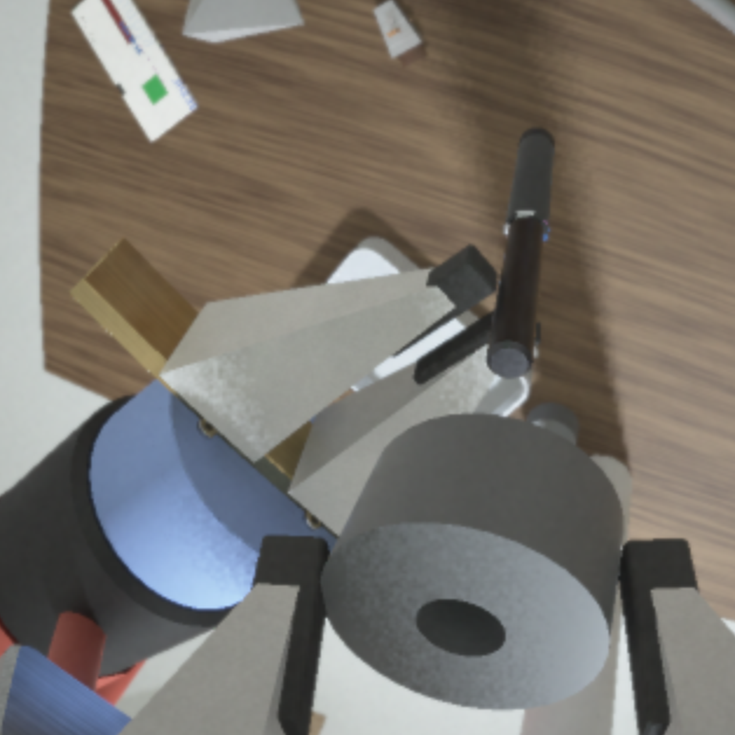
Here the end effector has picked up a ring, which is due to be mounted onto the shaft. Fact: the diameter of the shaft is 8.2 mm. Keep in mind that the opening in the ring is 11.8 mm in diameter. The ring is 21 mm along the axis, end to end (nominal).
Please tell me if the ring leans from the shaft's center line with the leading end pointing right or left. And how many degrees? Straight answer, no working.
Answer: 6 degrees right
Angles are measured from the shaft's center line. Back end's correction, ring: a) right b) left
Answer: a
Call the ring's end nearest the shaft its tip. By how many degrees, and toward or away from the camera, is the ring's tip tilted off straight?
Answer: 3 degrees, away from the camera.
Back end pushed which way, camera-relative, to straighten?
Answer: Away from the camera.
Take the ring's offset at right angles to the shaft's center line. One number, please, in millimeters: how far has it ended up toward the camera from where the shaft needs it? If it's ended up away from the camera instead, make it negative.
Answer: -4.9 mm
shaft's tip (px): (509, 363)
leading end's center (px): (494, 516)
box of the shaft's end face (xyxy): [490, 348, 527, 378]
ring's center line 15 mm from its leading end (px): (471, 592)
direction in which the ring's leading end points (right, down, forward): [0.22, -0.50, 0.84]
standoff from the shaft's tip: 3.11 cm
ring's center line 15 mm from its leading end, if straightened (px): (483, 597)
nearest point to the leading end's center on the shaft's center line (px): (491, 492)
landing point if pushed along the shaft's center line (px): (511, 386)
